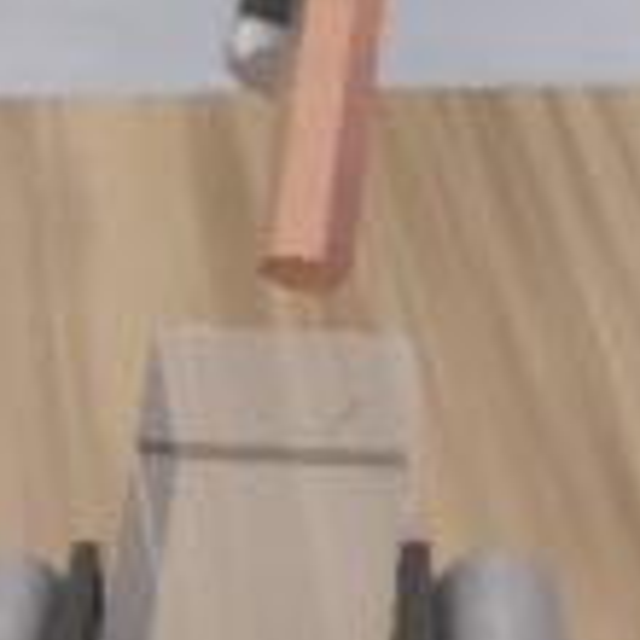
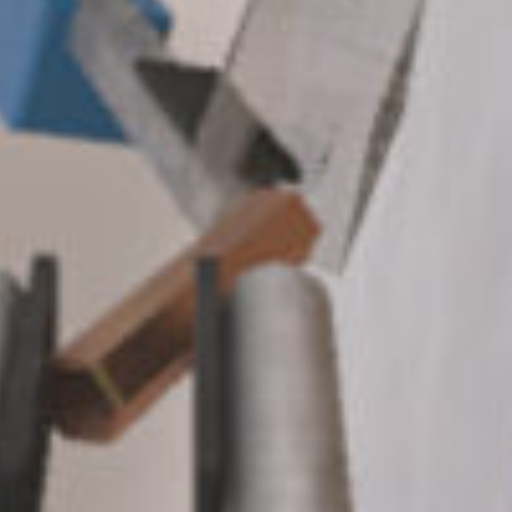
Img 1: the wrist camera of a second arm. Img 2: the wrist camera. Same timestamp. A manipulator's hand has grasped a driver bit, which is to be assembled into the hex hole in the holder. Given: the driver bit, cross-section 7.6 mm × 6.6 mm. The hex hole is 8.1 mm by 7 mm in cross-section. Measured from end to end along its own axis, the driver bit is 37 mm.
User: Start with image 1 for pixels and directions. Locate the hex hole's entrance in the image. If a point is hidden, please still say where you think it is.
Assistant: (292, 397)
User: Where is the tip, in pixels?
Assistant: (302, 279)
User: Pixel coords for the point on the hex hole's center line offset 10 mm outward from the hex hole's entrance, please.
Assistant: (305, 290)
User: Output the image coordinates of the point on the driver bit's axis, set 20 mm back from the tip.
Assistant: (332, 49)
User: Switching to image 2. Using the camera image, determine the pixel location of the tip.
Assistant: (285, 223)
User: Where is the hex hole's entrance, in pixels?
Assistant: (284, 165)
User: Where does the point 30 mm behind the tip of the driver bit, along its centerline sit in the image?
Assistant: (123, 364)
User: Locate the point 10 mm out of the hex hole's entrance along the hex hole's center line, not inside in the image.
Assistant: (270, 211)
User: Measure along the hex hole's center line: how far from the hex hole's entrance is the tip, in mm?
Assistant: 12.3 mm
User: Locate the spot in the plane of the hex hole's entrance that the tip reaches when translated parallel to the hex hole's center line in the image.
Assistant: (301, 166)
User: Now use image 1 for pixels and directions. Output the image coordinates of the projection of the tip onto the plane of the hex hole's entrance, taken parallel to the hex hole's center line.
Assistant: (287, 409)
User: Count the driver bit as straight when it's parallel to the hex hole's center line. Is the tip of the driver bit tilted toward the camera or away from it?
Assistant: away
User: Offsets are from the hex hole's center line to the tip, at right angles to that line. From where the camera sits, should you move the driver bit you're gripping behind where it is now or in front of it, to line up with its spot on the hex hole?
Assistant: In front
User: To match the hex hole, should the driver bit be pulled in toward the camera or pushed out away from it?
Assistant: Pulled in
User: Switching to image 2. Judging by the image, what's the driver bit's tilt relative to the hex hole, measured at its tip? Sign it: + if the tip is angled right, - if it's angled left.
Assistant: 17°
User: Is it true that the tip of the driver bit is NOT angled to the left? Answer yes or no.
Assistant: yes
